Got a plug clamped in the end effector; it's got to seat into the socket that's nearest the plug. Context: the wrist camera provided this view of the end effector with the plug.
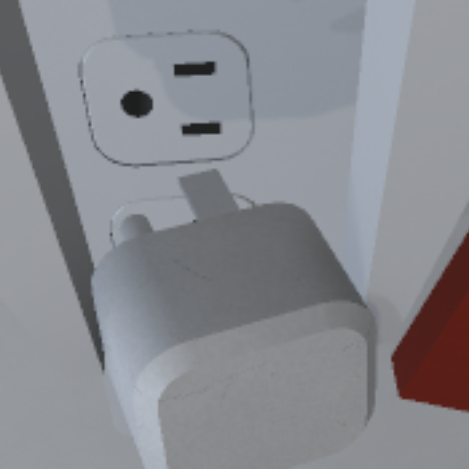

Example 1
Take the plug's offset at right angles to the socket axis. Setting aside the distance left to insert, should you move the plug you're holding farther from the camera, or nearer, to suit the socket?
Farther

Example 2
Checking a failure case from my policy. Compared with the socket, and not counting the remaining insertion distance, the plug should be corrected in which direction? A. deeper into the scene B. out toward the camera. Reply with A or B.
A

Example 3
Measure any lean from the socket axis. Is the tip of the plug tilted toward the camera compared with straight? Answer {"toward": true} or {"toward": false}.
{"toward": false}

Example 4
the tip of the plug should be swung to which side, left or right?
right

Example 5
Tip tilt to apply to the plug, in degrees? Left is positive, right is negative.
-16°

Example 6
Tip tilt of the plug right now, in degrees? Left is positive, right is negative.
+16°
